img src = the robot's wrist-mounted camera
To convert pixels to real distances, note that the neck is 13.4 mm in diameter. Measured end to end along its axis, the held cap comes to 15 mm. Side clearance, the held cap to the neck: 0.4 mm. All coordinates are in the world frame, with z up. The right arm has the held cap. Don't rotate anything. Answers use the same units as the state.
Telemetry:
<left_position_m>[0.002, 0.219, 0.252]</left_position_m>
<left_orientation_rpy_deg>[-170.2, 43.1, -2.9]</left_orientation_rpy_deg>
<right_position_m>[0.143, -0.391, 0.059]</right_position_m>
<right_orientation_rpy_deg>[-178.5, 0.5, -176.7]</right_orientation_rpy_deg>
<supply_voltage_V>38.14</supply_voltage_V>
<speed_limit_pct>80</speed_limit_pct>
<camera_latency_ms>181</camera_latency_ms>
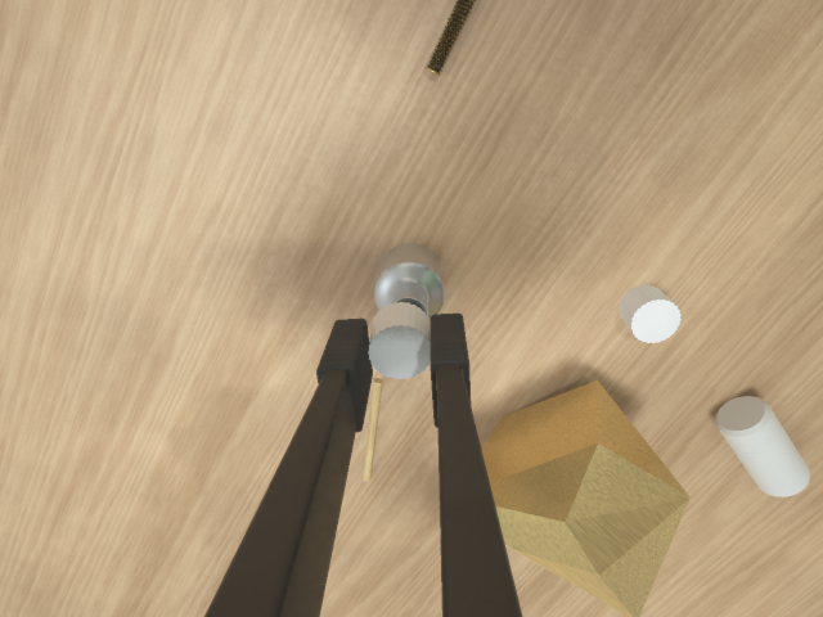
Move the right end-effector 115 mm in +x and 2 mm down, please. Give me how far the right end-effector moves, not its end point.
[0.115, 0.000, -0.002]
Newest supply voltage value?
38.14 V
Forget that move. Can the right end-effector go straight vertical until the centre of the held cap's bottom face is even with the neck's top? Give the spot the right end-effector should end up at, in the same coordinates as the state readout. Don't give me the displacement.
[0.143, -0.391, 0.049]
